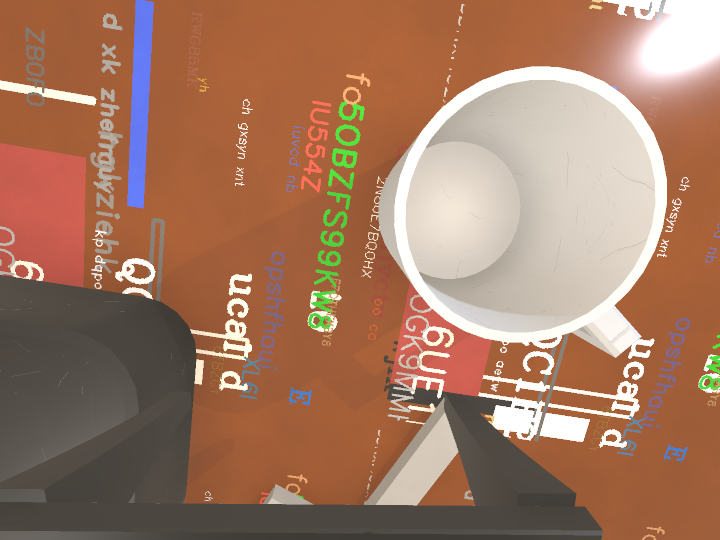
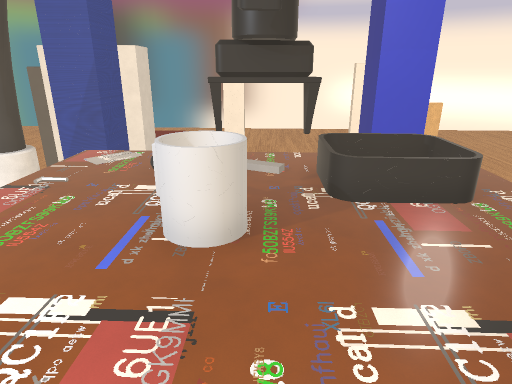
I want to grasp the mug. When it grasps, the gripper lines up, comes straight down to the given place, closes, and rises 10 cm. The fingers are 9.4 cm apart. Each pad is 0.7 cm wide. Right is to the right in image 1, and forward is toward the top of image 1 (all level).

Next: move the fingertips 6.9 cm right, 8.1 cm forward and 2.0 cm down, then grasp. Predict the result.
It's held firmly, and lifts cleanly.

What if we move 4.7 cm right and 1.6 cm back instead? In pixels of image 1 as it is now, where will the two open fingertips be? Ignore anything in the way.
(319, 438) and (566, 440)

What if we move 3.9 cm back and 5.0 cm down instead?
(244, 413) and (417, 415)

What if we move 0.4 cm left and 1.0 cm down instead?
(194, 384) and (428, 386)

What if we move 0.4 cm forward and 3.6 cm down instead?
(228, 349) and (425, 351)

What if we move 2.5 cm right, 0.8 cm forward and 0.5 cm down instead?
(262, 371) and (508, 373)

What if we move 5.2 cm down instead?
(240, 343) and (419, 344)

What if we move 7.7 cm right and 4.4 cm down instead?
(389, 349) and (575, 351)
